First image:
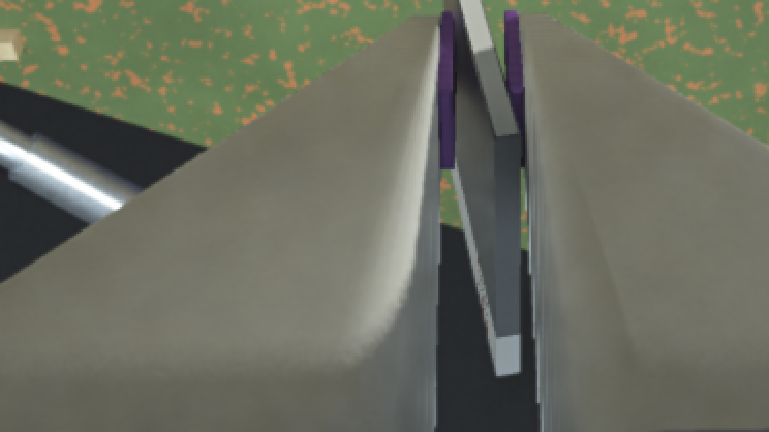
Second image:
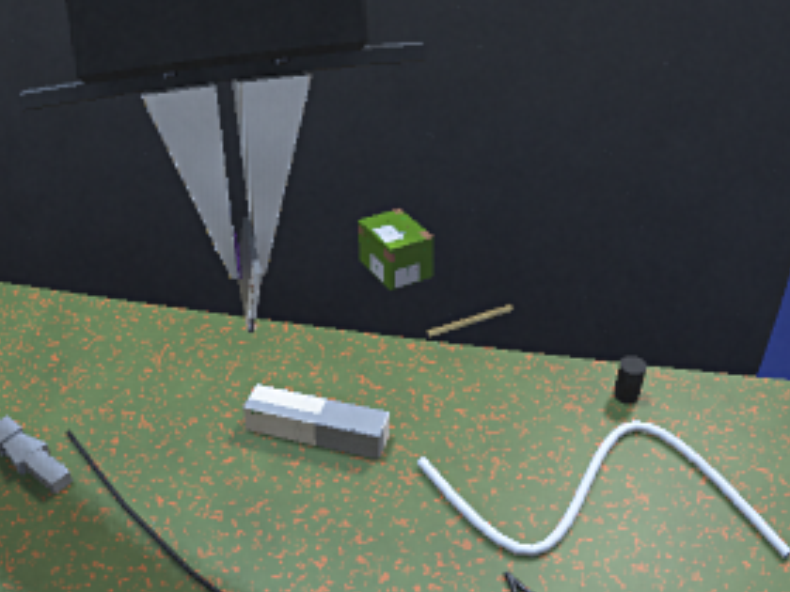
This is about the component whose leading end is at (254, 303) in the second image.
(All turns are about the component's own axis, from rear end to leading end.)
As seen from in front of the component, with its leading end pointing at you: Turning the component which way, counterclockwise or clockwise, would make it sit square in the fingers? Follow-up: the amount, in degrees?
10.3° counterclockwise
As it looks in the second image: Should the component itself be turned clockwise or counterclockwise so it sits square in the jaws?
Counterclockwise
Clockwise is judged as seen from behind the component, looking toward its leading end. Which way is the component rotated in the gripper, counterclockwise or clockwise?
Counterclockwise
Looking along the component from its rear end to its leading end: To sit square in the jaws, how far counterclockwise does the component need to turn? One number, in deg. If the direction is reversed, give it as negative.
-10.3
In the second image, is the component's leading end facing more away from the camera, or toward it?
Toward
